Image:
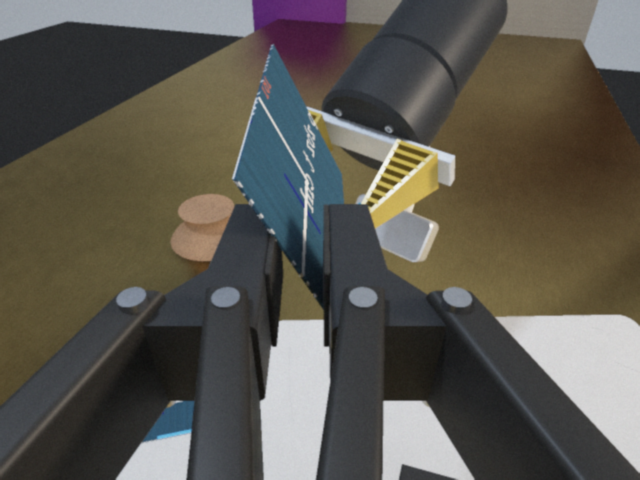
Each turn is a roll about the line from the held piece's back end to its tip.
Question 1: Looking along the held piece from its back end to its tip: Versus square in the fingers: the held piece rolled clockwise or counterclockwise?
counterclockwise
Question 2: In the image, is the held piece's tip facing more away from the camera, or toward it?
away
